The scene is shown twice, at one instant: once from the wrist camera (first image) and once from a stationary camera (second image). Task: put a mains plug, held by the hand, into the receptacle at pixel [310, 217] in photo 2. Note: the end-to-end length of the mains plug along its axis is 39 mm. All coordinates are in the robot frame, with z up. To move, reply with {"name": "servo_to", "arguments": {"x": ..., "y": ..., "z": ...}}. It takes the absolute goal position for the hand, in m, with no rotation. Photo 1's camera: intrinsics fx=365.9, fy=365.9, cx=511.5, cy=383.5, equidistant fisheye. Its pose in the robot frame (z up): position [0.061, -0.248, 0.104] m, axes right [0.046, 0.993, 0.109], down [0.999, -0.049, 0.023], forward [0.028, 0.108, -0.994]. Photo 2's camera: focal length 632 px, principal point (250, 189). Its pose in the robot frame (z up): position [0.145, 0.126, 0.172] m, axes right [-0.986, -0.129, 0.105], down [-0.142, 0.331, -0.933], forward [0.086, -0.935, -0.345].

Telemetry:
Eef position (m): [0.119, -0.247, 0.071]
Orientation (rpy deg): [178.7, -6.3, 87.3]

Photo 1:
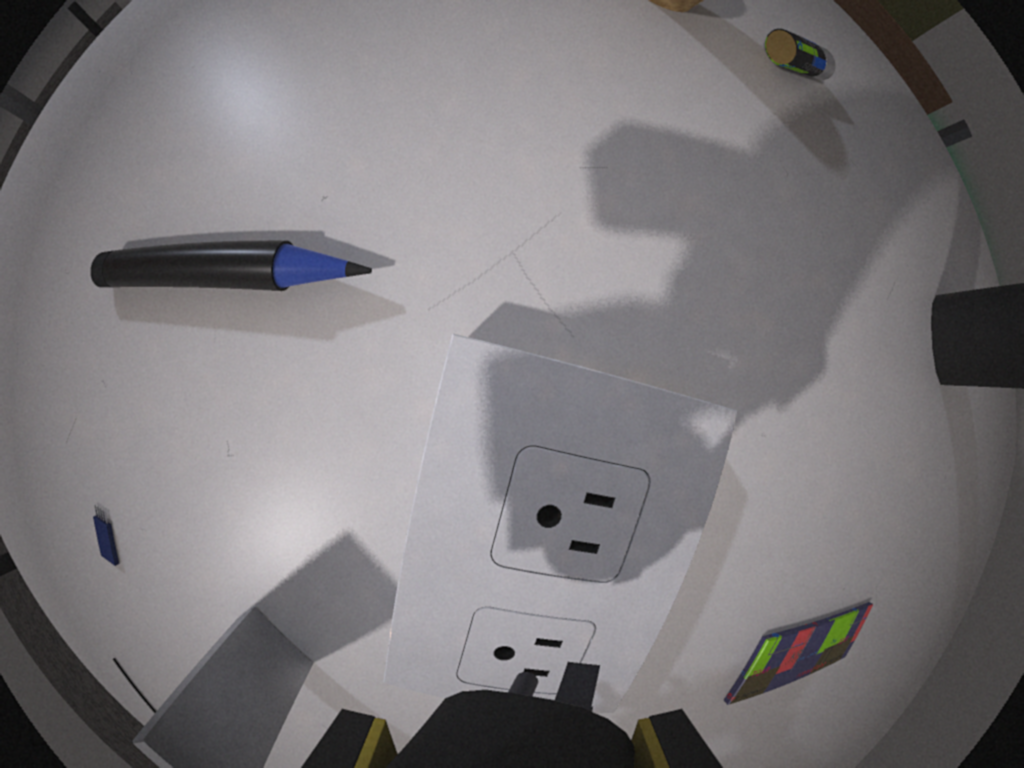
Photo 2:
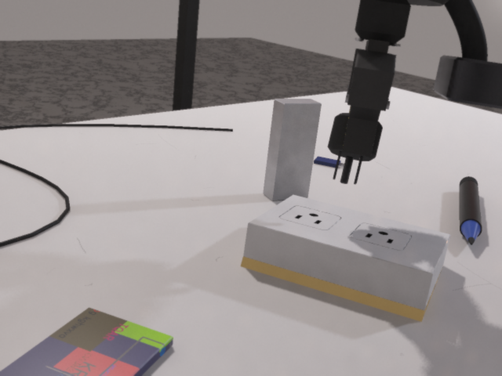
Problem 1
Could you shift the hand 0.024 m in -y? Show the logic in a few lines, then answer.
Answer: Now at [0.119, -0.247, 0.071]
Move by [0.000, -0.024, 0.000]
x: 0.119 + 0.000 = 0.119
y: -0.247 - 0.024 = -0.271
z: 0.071 + 0.000 = 0.071
=> {"name": "servo_to", "arguments": {"x": 0.119, "y": -0.271, "z": 0.071}}
